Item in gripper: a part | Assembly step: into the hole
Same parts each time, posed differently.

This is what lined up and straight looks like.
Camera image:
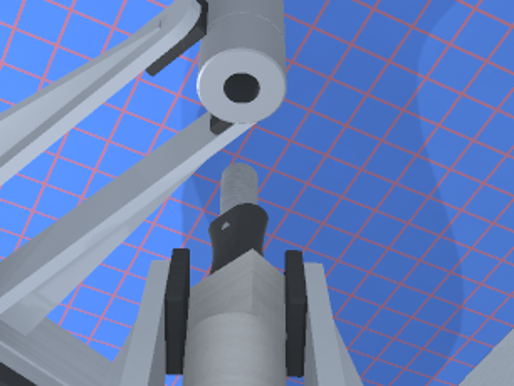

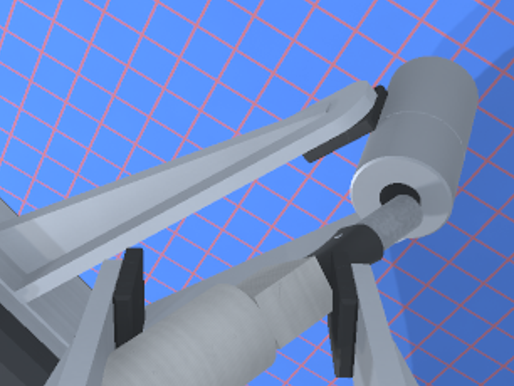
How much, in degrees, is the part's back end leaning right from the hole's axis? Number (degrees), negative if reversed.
-28

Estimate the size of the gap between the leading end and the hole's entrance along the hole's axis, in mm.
1.7 mm
